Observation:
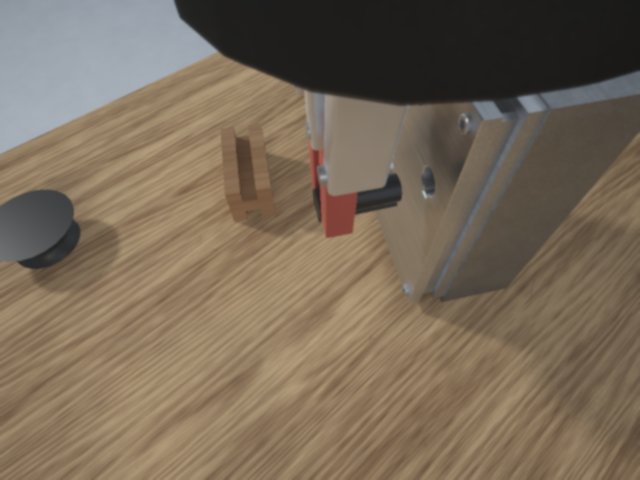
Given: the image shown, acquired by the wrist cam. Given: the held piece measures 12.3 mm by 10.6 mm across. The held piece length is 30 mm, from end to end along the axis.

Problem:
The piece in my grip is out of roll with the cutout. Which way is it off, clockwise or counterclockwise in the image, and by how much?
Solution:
Counterclockwise, by 22°.
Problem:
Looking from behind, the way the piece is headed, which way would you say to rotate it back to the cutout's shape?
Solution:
Clockwise.
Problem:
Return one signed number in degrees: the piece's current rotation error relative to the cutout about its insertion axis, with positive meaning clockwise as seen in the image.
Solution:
-22
